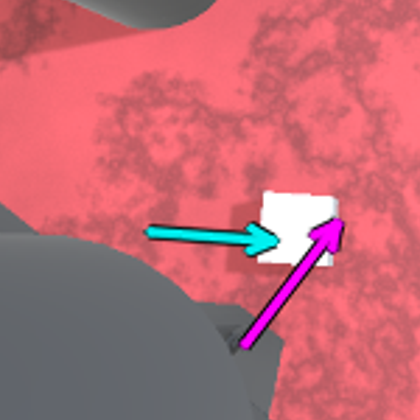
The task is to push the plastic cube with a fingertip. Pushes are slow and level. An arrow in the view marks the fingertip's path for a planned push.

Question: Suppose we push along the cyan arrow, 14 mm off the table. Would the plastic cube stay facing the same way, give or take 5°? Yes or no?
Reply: No
